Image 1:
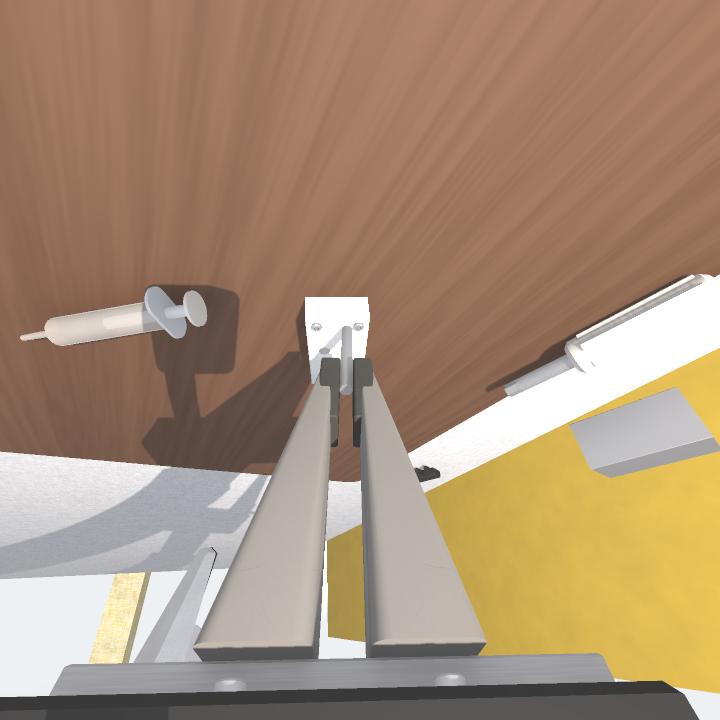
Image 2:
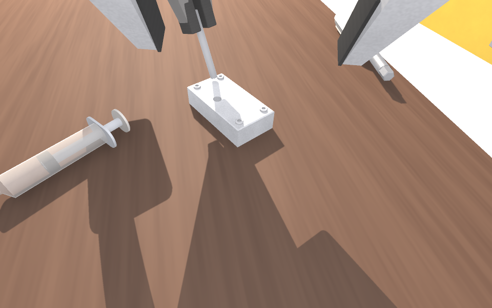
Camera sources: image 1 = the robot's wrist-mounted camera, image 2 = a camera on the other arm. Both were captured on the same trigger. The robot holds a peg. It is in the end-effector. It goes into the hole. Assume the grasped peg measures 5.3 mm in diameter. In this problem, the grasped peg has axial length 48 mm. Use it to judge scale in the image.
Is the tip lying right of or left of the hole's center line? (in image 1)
right

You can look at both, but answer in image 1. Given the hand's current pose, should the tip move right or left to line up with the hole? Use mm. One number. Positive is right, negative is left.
-13

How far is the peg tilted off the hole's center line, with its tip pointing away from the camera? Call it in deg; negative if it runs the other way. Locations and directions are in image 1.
20

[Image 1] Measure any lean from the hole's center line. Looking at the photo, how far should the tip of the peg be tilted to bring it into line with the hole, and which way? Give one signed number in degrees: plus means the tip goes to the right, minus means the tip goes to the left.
-3°

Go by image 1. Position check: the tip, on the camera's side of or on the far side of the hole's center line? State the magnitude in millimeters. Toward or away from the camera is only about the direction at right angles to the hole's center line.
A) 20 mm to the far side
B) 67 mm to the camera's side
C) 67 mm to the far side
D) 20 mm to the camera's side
D

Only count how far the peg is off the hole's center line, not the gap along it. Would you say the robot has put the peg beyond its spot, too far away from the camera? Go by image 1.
No
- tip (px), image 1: (347,329)
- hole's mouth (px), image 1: (324,351)
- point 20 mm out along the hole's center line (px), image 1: (324,381)
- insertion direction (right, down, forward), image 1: [-0.07, -0.81, 0.58]
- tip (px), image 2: (214,77)
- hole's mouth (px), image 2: (217,99)
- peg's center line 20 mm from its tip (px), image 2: (206,51)
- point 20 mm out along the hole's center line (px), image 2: (216,74)
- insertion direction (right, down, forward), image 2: [-0.03, 0.69, 0.72]
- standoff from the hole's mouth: 3 mm
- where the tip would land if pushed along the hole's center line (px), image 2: (214,80)
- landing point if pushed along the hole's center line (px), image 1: (346,326)
